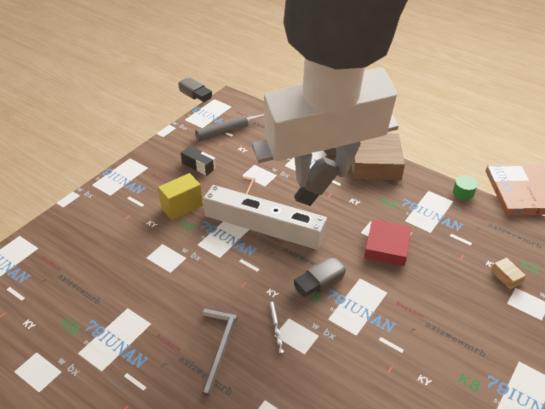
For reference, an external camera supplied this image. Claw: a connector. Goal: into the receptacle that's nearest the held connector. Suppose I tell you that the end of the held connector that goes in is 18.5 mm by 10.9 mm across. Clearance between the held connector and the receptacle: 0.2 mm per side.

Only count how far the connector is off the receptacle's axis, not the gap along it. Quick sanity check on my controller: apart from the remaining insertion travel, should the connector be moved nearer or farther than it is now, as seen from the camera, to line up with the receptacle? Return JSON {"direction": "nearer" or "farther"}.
{"direction": "farther"}

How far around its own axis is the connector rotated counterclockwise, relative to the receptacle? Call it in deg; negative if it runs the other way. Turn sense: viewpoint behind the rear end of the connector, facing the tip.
38

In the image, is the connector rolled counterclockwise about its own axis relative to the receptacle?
yes

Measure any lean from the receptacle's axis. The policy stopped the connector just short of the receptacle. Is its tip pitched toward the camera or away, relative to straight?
Its tip is pitched toward the camera.

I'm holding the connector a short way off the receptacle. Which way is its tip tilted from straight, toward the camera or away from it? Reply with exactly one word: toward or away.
toward

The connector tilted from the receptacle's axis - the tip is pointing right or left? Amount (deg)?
left, 32°

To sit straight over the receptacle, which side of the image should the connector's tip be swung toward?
Right

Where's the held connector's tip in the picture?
(301, 200)

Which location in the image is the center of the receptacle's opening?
(301, 217)

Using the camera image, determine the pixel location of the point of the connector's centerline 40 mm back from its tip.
(325, 169)

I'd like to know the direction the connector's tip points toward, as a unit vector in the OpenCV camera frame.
[-0.55, 0.72, 0.43]

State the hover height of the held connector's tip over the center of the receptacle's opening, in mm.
26.0 mm

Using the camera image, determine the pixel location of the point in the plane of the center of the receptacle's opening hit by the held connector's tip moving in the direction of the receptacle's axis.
(300, 219)

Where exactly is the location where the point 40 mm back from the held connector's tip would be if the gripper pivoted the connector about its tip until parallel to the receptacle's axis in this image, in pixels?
(303, 168)
